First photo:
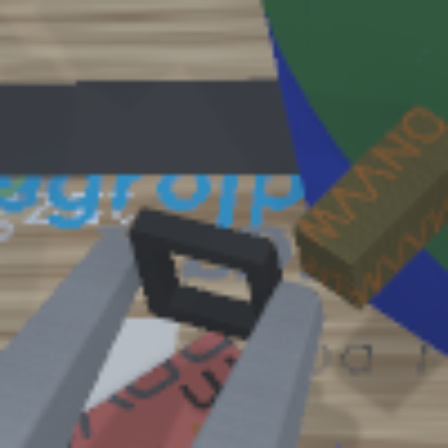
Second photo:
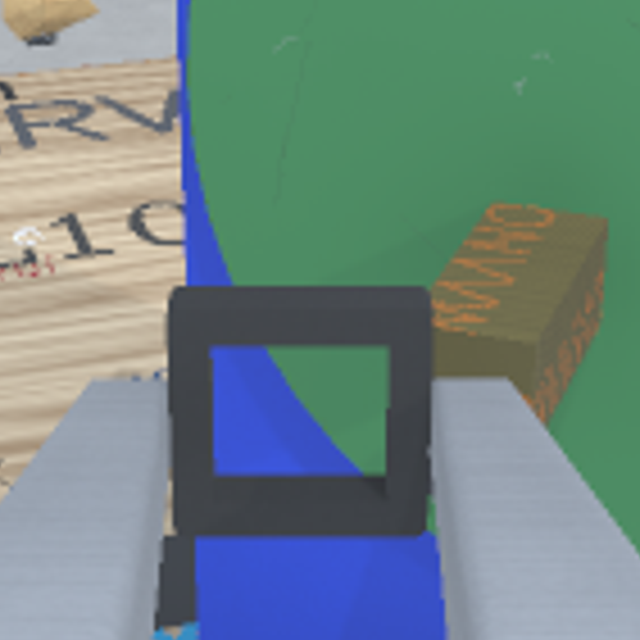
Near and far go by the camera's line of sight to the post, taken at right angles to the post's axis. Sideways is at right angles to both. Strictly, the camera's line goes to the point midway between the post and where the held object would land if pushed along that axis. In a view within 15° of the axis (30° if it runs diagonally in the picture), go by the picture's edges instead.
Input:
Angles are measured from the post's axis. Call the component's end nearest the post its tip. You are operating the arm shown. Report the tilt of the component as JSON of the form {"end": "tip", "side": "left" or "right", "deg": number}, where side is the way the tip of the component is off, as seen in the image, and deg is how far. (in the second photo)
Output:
{"end": "tip", "side": "left", "deg": 17}
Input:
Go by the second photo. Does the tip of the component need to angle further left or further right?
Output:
Further right
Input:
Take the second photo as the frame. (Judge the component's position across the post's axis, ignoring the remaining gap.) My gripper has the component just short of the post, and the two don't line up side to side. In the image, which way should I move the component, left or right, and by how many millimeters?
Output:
Right, 11.4 mm
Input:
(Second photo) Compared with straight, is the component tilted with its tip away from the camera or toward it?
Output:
It's tilted with its tip away from the camera.
